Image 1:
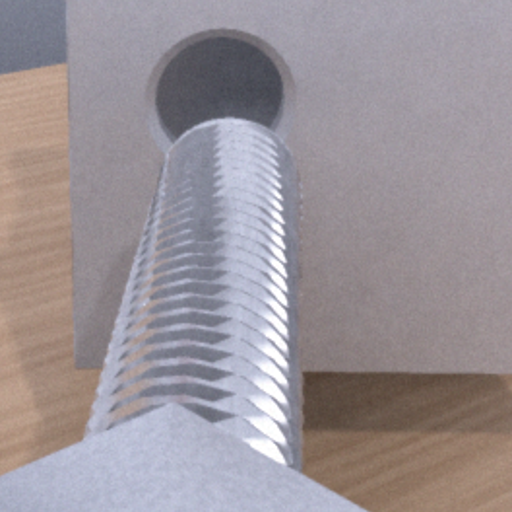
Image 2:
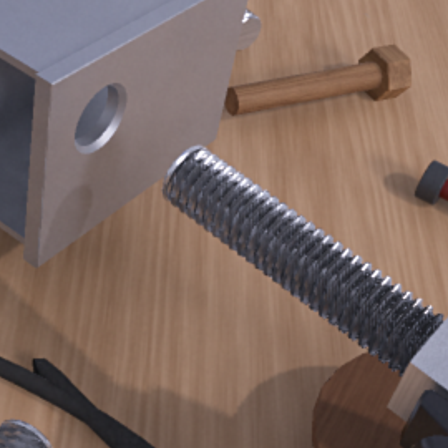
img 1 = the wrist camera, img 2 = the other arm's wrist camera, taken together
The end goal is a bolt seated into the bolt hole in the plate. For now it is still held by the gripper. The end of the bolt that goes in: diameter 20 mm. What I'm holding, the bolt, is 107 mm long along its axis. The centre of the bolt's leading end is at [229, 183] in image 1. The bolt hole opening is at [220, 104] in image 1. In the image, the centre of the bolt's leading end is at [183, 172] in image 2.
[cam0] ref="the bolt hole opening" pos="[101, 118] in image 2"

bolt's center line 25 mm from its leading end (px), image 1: [218, 260]
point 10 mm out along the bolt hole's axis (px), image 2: [125, 133]
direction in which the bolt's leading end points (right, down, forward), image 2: [-0.69, -0.54, 0.48]
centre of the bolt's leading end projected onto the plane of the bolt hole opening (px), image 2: [100, 121]
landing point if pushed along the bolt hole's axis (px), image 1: [220, 110]

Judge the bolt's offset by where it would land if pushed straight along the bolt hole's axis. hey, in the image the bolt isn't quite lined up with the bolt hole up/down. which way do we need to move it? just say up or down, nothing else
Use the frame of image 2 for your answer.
up

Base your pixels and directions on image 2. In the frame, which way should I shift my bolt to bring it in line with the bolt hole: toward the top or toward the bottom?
top

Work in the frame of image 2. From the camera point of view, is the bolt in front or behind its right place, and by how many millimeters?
Behind, 1 mm

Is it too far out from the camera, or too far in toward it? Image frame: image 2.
Too far out from the camera, 1 mm.

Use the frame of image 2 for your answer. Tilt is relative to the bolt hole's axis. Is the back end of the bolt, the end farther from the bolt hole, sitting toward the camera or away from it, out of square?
Toward the camera

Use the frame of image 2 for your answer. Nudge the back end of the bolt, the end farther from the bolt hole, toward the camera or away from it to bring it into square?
Away from it

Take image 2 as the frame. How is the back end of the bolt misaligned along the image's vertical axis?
Tilted down

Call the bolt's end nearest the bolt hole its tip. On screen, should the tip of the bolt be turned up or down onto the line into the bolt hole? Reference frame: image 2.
down

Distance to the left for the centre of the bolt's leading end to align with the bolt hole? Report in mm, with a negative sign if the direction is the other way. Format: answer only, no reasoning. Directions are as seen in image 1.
0
